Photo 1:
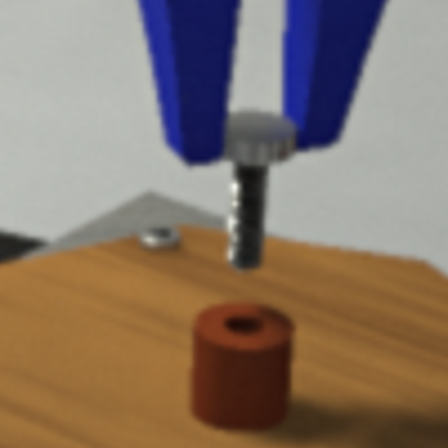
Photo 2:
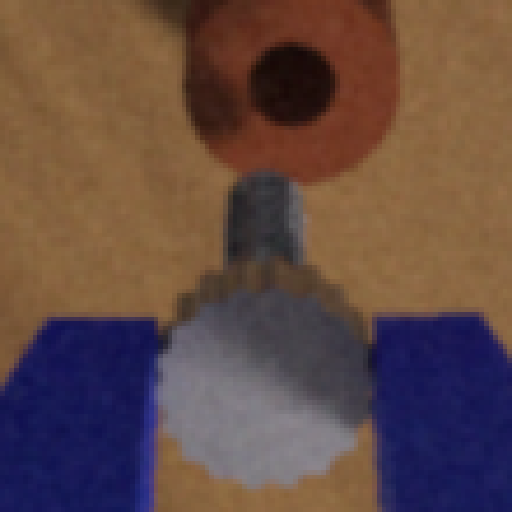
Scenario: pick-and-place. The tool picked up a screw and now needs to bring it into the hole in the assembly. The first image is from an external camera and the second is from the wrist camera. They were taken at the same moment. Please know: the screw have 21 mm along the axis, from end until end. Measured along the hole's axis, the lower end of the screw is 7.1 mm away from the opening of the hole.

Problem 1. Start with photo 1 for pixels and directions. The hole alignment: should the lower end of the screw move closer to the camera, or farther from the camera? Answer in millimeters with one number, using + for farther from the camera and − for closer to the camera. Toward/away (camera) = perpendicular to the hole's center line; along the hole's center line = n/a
-5.1
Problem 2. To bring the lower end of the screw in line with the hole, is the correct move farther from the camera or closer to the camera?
Closer
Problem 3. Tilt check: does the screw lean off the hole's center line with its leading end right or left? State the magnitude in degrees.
0°
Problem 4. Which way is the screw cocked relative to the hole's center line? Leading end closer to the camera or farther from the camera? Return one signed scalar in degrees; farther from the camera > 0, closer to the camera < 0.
0
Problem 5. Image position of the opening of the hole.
(244, 325)
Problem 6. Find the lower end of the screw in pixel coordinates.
(245, 264)
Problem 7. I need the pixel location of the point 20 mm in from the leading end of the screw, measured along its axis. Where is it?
(253, 134)
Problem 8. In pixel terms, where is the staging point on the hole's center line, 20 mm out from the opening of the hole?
(252, 196)
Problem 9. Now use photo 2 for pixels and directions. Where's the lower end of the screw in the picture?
(264, 204)
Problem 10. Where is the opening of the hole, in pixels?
(291, 85)
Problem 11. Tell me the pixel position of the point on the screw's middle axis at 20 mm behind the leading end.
(265, 375)
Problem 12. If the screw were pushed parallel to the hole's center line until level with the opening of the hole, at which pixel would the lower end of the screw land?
(264, 153)
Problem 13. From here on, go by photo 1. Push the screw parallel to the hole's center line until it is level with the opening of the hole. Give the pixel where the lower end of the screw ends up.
(242, 308)
